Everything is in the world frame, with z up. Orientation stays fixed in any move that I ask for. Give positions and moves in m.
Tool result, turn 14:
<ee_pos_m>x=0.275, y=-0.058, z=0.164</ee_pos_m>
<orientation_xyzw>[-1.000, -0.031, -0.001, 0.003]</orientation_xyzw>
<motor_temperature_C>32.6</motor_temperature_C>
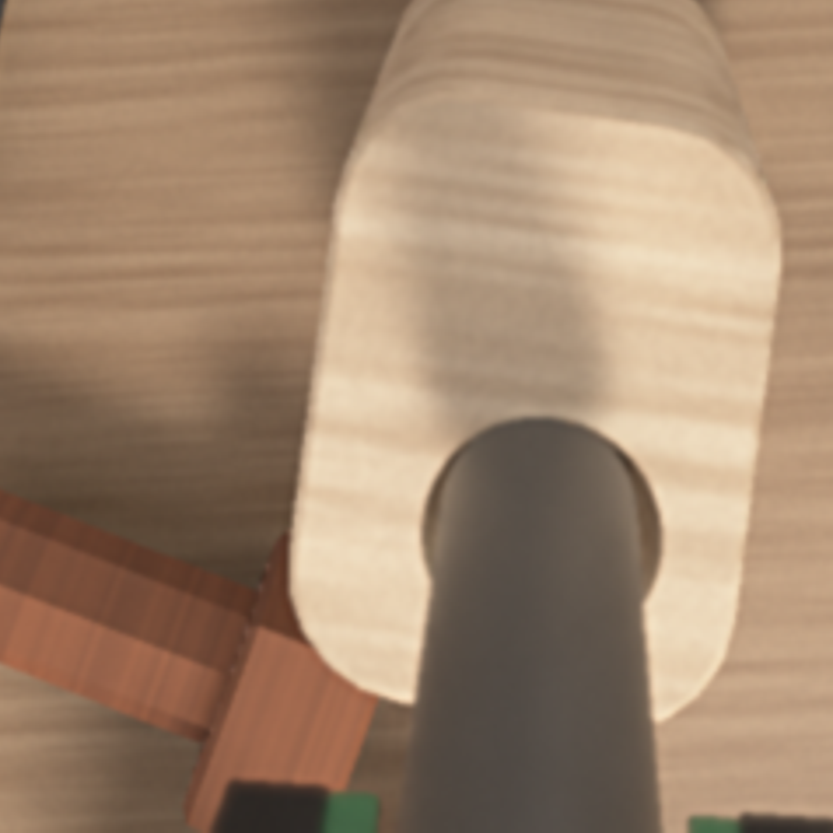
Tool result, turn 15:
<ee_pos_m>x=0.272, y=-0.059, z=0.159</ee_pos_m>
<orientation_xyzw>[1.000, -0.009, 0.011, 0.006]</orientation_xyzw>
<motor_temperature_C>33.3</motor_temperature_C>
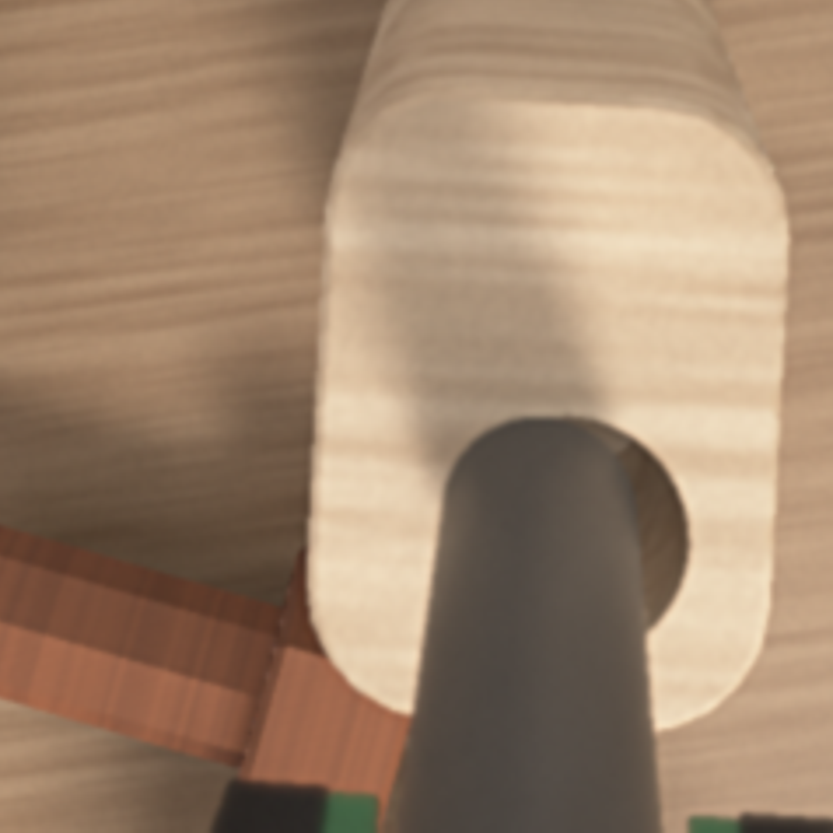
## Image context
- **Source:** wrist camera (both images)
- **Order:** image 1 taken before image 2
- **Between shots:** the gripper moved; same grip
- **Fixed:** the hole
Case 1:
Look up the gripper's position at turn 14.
x=0.275, y=-0.058, z=0.164

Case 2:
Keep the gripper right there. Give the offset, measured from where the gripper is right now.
x=0.000, y=0.000, z=0.000
